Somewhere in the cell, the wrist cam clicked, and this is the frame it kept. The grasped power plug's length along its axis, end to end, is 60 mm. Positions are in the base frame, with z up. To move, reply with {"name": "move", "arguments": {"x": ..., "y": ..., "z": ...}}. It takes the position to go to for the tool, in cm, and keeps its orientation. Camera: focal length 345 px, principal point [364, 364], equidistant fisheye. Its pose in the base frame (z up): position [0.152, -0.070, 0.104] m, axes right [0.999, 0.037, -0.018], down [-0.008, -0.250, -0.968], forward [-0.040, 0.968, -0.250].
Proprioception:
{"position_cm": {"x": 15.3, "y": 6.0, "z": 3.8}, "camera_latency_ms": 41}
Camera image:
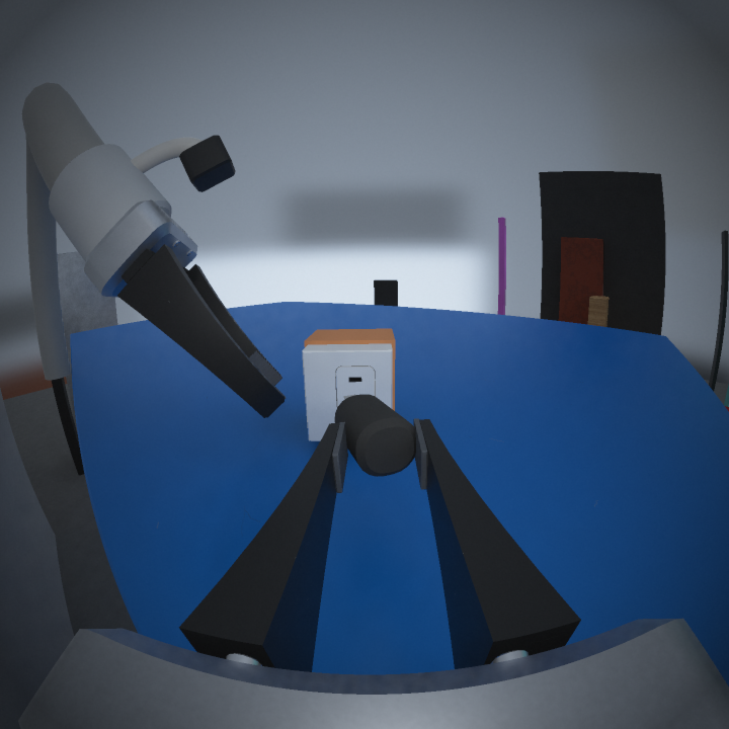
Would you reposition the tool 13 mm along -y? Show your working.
Now at {"x": 15.3, "y": 6.0, "z": 3.8}
Move by {"x": 0.0, "y": -1.3, "z": 0.0}
x: 15.3 + 0.0 = 15.3
y: 6.0 - 1.3 = 4.7
z: 3.8 + 0.0 = 3.8
So: {"name": "move", "arguments": {"x": 15.3, "y": 4.7, "z": 3.8}}
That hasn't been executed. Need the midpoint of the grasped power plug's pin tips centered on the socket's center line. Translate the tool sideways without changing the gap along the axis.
{"name": "move", "arguments": {"x": 15.4, "y": 6.0, "z": 3.9}}
